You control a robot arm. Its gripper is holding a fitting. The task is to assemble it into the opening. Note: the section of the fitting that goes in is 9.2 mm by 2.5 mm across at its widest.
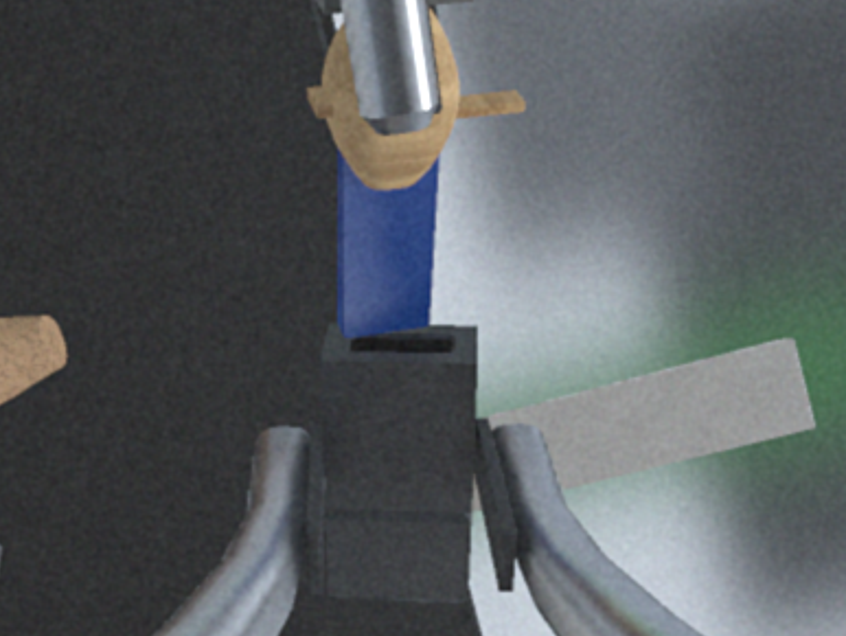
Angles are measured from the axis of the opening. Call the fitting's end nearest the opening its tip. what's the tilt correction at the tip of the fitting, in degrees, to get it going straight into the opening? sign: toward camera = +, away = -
+10°
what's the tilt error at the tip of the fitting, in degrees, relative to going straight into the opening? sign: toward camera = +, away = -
-10°
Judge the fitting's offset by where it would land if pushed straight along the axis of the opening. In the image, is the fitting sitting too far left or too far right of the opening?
Left
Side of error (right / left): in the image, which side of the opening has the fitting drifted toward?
Left
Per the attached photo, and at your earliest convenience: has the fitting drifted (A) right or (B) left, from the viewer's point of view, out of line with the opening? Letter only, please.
B
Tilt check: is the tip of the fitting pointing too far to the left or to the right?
left
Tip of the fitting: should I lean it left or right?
Right.
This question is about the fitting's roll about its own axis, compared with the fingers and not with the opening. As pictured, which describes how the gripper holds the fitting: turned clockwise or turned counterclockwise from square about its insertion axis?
It's held turned counterclockwise from square.
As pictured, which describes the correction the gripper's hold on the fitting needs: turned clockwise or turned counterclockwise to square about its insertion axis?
It needs to be turned clockwise.
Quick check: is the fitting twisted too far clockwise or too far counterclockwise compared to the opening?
counterclockwise
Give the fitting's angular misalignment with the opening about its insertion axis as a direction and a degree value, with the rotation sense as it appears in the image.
anticlockwise 18 deg
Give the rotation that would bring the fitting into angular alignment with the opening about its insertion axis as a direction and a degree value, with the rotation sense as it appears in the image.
clockwise 18 deg
